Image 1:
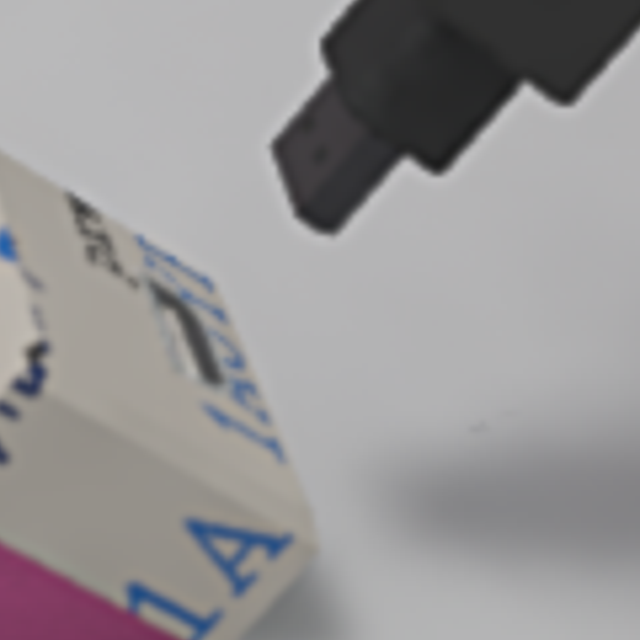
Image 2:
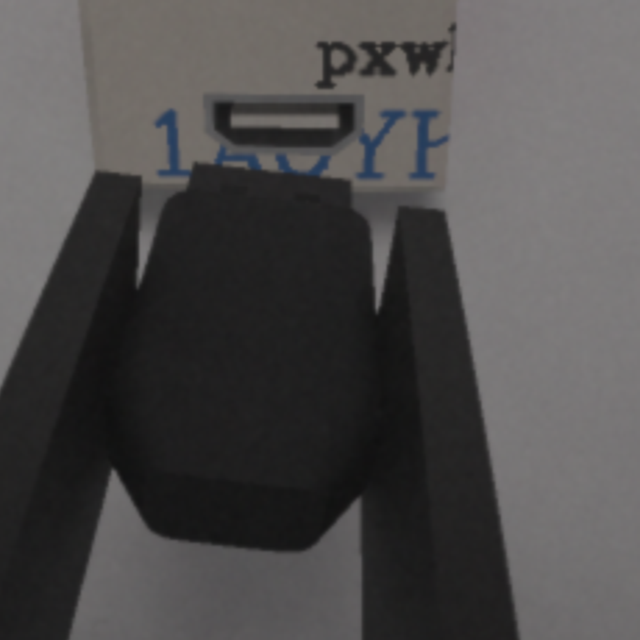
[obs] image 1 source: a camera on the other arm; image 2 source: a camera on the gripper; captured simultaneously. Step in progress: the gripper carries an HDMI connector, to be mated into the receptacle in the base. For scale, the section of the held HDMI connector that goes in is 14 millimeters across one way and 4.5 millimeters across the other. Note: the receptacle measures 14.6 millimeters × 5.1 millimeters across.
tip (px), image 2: (270, 191)
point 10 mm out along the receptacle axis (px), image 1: (267, 243)
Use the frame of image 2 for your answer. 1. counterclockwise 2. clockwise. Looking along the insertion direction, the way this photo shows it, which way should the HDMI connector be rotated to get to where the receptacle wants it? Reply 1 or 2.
1
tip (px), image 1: (302, 196)
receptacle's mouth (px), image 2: (283, 124)
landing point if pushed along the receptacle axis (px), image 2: (278, 118)
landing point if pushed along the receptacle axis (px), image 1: (182, 335)
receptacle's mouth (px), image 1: (188, 336)
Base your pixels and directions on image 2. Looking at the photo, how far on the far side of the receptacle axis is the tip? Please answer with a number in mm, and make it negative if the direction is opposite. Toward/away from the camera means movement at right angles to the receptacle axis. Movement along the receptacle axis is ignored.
-1
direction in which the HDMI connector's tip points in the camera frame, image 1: [-0.59, 0.64, 0.49]
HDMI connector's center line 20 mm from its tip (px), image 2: (254, 330)
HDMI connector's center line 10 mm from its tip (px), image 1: (385, 100)
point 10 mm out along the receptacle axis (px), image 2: (279, 171)
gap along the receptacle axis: 15 mm
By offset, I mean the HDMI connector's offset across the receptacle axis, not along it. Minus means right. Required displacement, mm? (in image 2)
-1 mm
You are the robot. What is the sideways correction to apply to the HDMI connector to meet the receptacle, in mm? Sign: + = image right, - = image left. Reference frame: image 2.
+1 mm
